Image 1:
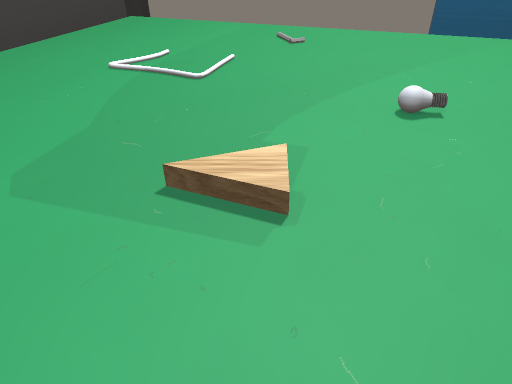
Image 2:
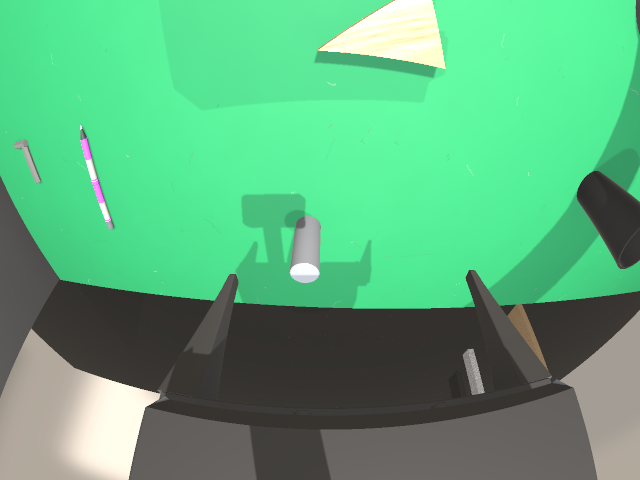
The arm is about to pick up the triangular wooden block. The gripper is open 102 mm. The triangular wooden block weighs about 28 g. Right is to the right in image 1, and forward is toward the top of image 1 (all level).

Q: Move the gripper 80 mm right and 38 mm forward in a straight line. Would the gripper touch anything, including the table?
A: No
